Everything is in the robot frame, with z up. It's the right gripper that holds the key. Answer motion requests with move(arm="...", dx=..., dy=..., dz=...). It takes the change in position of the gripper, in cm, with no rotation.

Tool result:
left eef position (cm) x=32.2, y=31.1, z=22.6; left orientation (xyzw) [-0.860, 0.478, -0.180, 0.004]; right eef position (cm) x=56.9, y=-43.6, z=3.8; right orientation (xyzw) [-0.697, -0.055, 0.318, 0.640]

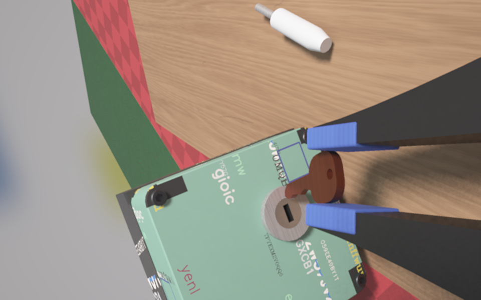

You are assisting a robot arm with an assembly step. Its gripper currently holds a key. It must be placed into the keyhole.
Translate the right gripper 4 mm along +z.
move(arm="right", dx=0.0, dy=0.0, dz=0.4)
